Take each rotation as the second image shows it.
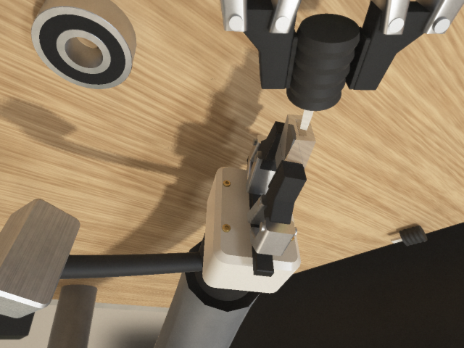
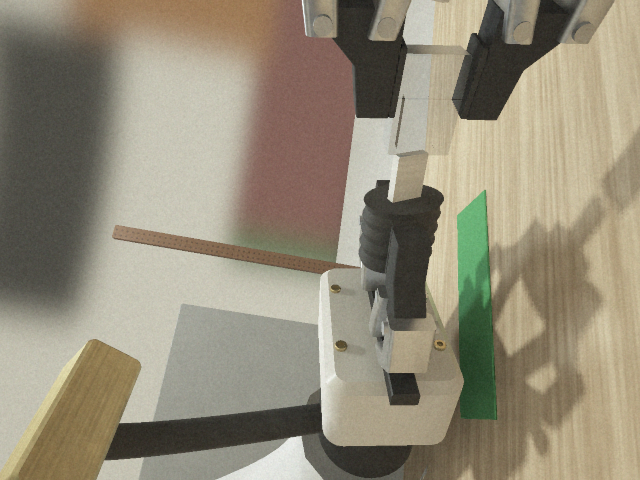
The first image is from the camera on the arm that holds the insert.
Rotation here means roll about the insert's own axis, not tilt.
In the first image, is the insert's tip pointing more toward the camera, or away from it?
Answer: away
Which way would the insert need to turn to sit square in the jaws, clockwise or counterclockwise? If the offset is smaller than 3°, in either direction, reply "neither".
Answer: clockwise
